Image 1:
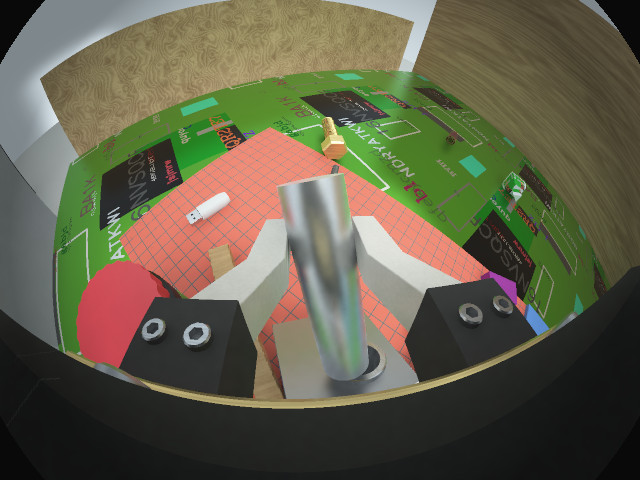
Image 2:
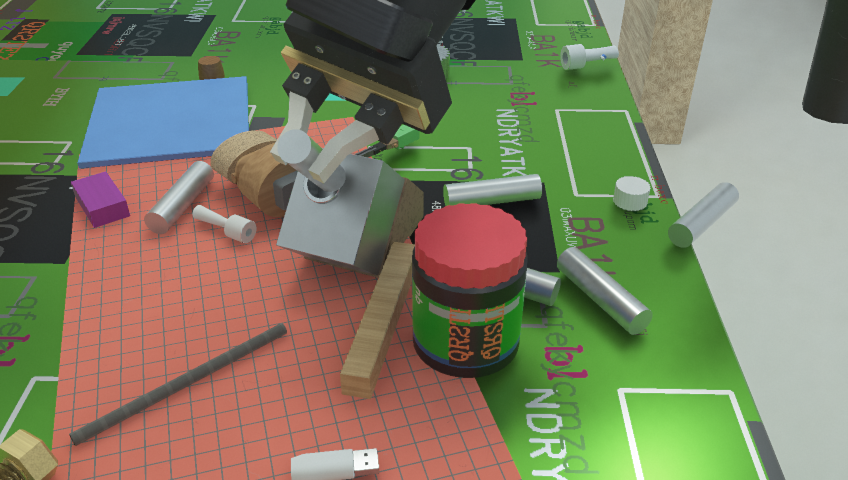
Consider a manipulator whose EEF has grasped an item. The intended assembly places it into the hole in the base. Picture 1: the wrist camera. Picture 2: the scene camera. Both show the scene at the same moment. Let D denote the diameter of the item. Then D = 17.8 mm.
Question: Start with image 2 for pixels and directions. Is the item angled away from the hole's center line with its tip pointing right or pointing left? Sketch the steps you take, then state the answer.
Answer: Tip at [331, 177]
50 mm back along its center line: [304, 155]
If it were straight, that would be at [296, 153]
The difference has a component of 8.8 px right
At about 1.77 px/mm, that's 8.8 / 1.77 = 5.0 mm
Its tail end leans asin(5.0 / 50) = 6° that way, so its tip points left
=> left
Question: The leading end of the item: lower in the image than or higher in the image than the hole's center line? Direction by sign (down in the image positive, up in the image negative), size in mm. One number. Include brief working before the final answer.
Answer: Tip at [331, 177], hole at [321, 182]
Gap along the axis ≈ 4.5 mm
Pushed straight in, it lands at [333, 178]
Its miss has a component of 3.2 px up in the image
Scale that way ≈ 1.64 px/mm
Offset = 3.2 / 1.64 = 2.0 mm
=> -2.0
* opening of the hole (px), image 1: [357, 358]
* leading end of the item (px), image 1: [345, 362]
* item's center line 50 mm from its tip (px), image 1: [322, 242]
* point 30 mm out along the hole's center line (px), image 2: [301, 169]
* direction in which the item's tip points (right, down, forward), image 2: [0.16, 0.15, 0.98]
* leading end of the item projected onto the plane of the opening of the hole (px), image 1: [346, 369]
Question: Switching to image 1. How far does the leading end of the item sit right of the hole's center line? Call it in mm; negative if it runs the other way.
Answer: -4.8
